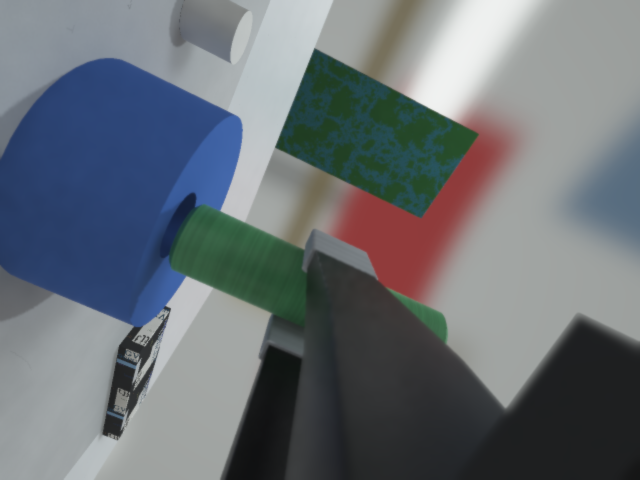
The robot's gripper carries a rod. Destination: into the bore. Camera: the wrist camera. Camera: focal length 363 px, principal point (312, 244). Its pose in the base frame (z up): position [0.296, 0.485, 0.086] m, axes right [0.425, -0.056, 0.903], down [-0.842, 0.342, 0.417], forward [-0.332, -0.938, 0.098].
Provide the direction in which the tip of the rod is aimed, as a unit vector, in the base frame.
[0.00, 0.00, -1.00]
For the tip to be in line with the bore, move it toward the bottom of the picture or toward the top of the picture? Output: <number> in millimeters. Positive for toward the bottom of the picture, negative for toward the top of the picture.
-2.4
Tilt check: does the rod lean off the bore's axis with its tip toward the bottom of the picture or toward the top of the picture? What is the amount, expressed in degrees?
0°
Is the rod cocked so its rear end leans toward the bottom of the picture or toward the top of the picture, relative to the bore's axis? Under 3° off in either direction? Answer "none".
none
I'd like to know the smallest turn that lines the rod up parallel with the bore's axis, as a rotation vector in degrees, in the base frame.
[0, 0, 0]
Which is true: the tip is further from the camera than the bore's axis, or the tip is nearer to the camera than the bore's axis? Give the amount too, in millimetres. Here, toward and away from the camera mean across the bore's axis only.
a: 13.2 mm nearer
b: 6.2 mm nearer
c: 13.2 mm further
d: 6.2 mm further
b
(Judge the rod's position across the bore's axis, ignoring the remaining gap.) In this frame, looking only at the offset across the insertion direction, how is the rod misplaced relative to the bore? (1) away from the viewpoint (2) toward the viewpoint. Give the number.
2
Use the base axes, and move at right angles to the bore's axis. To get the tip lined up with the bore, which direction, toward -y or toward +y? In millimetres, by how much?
-y, 6.6 mm
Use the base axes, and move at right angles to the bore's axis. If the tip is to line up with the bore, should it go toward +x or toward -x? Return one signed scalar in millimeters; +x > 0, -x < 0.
-0.5
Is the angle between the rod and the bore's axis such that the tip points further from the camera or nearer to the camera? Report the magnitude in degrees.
0°
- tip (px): (184, 234)
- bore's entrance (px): (179, 225)
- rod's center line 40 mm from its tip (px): (280, 277)
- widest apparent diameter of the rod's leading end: 63 px
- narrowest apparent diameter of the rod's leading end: 14 px
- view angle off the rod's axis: 77°
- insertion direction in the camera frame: [-0.90, -0.42, -0.10]
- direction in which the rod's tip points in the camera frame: [-0.90, -0.42, -0.10]
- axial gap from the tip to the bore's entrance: 5.0 mm
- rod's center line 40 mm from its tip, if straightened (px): (280, 277)
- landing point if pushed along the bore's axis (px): (172, 229)
